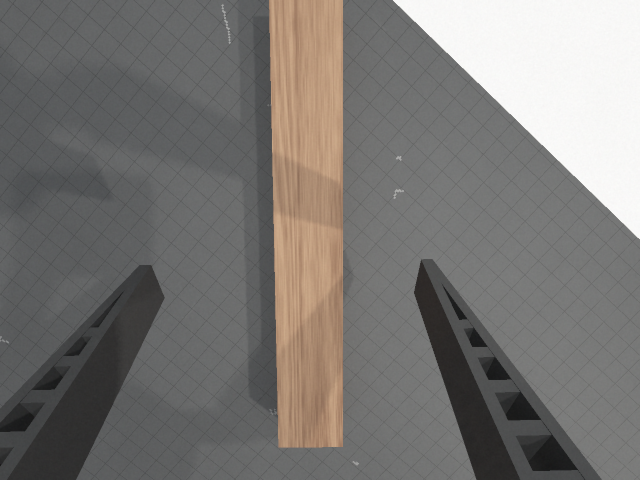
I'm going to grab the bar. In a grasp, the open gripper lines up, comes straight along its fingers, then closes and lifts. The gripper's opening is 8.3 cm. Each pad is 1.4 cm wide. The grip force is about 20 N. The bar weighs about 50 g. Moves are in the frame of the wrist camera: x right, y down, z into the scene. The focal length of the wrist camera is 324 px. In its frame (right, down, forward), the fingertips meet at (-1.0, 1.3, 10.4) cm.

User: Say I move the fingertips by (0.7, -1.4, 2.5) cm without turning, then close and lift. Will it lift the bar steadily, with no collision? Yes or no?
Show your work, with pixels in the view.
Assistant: Open fingertips: (207, 239) and (416, 235)
Their height above the table: 1.7 cm
Way in: clear.
The fingers overlap it by 0.4 cm from their tips.
Width at the pads: 2.7 cm
Once gripped, the pads press on it head-on.
Weight: about 50 g
Center of mass: (309, 233)
The pads can hold that.
Answer: Yes

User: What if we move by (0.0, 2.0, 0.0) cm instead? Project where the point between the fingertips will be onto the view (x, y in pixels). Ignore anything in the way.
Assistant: (288, 342)

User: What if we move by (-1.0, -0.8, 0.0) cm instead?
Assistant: (257, 254)

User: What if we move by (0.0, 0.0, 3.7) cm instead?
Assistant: (296, 269)

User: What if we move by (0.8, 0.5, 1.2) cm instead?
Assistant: (312, 288)
